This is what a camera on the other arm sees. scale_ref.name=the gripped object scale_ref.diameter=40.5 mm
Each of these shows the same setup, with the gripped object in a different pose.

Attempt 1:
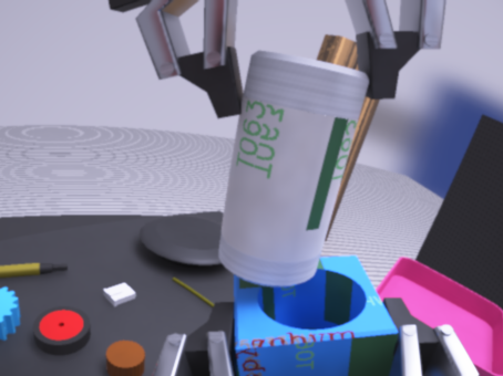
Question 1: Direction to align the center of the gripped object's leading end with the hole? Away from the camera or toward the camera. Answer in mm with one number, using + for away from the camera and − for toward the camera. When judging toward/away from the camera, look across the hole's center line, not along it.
-15
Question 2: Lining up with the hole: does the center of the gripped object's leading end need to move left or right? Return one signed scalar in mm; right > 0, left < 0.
+18

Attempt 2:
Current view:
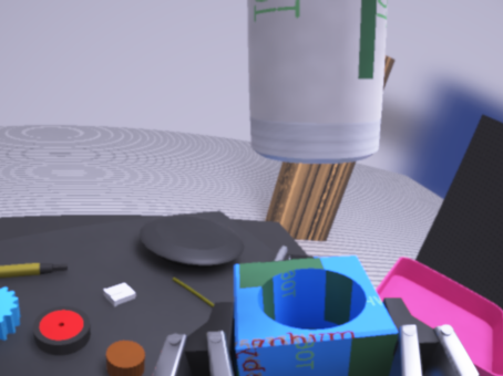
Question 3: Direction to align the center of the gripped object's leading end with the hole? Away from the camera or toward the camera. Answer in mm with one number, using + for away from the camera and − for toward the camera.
0
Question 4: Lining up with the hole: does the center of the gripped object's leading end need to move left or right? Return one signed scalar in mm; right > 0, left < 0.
0

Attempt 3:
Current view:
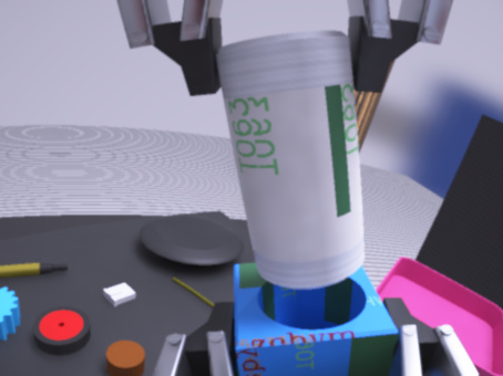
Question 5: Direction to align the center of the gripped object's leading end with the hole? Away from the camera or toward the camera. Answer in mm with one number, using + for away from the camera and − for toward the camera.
-3
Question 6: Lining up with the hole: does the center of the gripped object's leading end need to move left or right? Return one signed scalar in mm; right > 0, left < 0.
+1

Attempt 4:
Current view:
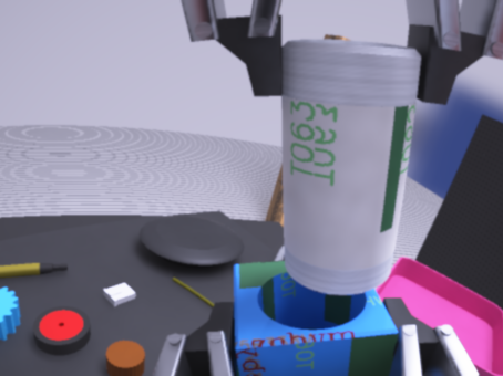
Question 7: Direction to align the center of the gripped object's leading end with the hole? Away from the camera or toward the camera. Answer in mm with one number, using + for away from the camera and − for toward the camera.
-4
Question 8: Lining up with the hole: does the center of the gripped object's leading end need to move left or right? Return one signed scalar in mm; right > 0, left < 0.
-9

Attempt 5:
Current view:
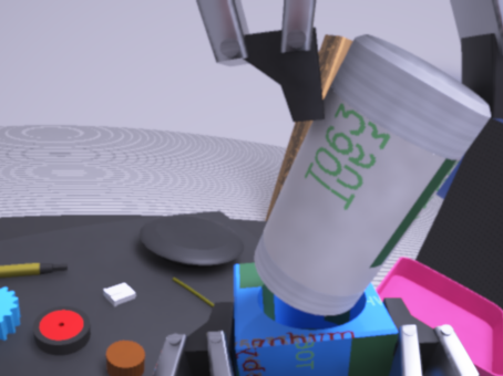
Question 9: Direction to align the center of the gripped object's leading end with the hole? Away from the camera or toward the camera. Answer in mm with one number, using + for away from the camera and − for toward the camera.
+6
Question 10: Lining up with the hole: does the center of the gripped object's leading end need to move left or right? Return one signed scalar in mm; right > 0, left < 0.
+2

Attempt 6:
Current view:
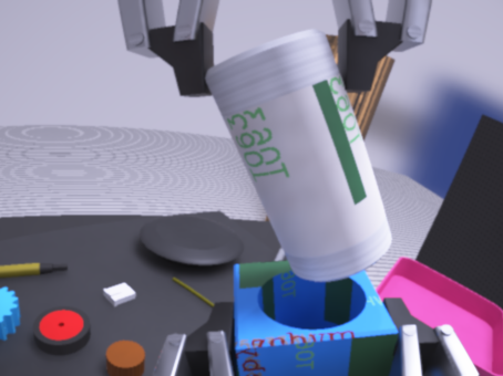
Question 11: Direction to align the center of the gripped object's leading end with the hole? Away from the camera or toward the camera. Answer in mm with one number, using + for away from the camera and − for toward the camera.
-8
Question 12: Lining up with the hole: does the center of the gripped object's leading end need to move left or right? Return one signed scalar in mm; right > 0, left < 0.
-11
